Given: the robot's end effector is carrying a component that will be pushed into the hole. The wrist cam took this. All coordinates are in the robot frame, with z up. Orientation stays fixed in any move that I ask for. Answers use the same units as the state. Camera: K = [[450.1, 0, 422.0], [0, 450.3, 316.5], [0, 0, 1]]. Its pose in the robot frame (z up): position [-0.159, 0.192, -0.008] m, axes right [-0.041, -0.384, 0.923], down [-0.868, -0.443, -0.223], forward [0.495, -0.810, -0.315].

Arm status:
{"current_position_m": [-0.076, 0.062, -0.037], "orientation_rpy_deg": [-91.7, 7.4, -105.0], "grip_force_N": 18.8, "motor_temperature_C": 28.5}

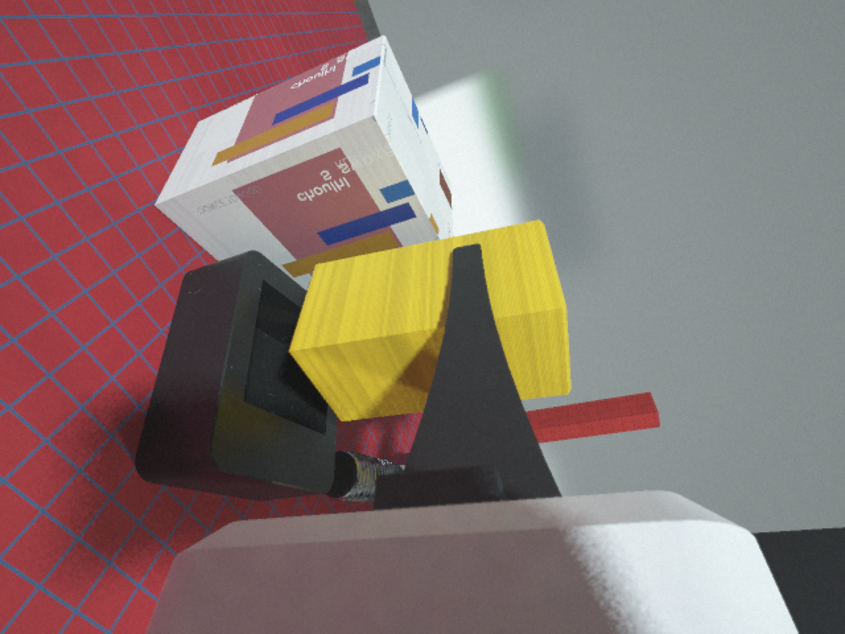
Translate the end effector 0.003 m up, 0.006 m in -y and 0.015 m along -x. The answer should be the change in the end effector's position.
[-0.015, -0.006, 0.003]
